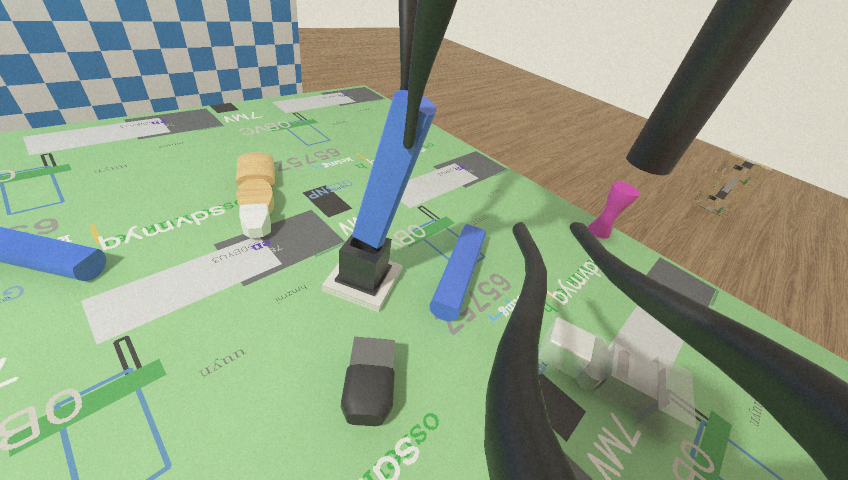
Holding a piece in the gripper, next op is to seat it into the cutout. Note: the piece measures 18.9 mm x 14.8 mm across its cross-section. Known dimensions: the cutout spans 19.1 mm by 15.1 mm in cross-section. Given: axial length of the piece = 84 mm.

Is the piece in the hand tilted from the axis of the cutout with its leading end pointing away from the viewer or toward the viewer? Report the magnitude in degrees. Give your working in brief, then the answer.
If it were straight, the piece would be seen about 49° from end-on
It's seen about 44° from end-on
Its tail end leans 49 - 44 = 5° toward the viewer, so its leading end points away from the viewer
Final answer: away, 5°
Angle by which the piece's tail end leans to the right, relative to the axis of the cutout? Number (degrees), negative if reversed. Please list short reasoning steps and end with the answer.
Leading end at (368, 236)
50 mm back along its center line: (392, 168)
If it were straight, that would be at (374, 159)
The difference has a component of 18.5 px to the right
At about 2.08 px/mm, that's 18.5 / 2.08 = 8.9 mm
Its tail end leans asin(8.9 / 50) = 10° that way, so its leading end points to the left
Final answer: +10
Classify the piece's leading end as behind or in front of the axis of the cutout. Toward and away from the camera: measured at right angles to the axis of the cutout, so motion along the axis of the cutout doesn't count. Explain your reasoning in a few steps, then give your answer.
Leading end at (368, 236), cutout at (366, 244)
Gap along the axis ≈ 9.0 mm
Pushed straight in, it lands at (367, 248)
Its miss has a component of 3.4 px toward the viewer
Scale that way ≈ 1.14 px/mm
Offset = 3.4 / 1.14 = 3.0 mm
Final answer: in front
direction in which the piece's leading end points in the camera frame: [-0.34, 0.65, 0.68]
